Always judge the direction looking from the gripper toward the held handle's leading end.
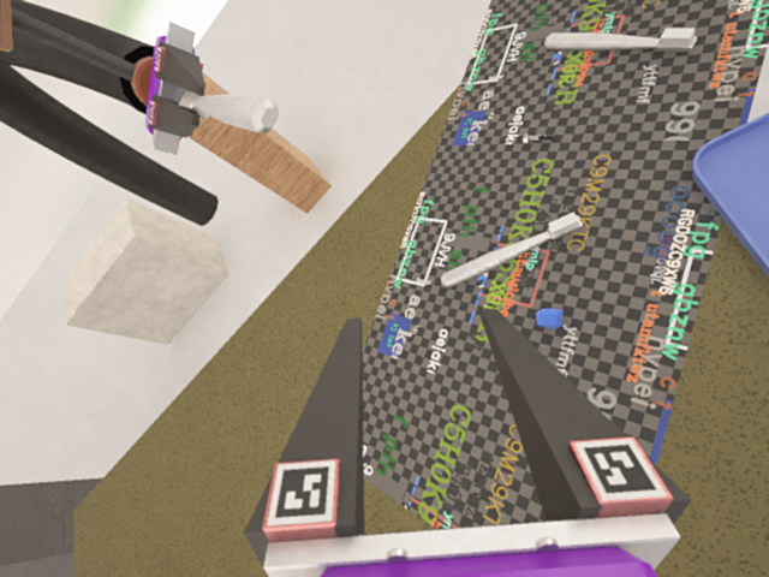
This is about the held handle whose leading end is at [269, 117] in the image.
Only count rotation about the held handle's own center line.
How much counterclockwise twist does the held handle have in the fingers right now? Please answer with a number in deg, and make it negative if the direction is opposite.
19.7

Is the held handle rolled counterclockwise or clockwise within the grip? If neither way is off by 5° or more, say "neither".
Counterclockwise
